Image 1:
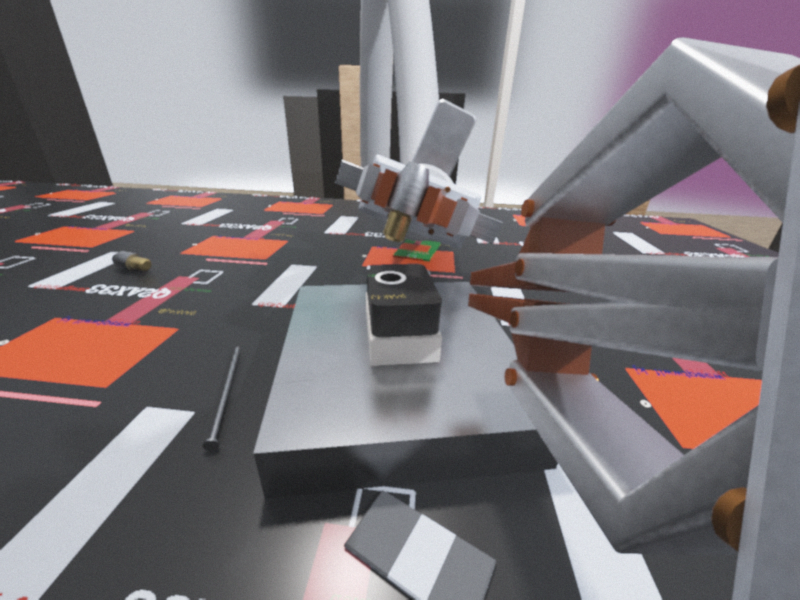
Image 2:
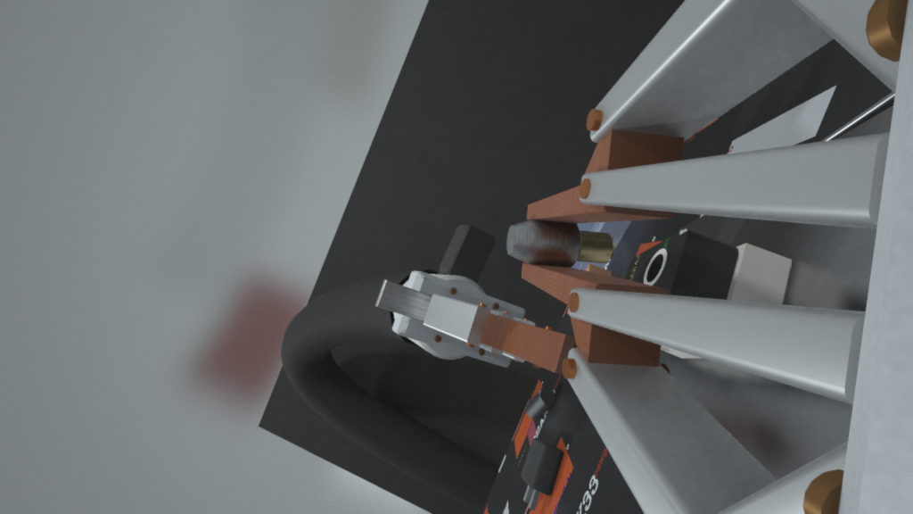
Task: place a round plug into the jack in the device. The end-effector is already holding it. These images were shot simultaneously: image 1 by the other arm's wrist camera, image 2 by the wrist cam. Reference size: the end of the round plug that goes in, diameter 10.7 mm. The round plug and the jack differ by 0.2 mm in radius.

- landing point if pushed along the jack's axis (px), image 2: [659, 267]

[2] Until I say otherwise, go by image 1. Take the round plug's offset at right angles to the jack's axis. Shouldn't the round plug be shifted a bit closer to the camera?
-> Yes

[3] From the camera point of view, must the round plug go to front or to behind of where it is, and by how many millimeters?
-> To front, 4 mm
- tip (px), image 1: [392, 239]
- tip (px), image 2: [609, 248]
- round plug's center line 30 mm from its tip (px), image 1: [414, 177]
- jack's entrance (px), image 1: [390, 277]

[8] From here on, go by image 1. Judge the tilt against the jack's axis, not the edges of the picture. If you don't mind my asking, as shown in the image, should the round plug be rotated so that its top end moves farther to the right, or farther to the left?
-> Its top end should move 19° farther to the left.

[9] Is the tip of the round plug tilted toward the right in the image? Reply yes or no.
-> no
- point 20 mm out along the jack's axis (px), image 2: [600, 247]
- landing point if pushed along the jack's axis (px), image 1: [391, 274]

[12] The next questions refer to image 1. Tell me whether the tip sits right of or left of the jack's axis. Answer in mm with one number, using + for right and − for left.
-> 0
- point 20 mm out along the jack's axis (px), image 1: [391, 238]

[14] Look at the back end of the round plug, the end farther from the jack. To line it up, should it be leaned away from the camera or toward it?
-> Toward it

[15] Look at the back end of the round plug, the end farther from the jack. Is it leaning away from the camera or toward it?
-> Away
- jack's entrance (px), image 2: [654, 268]
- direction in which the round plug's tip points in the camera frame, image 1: [-0.35, 0.90, 0.26]
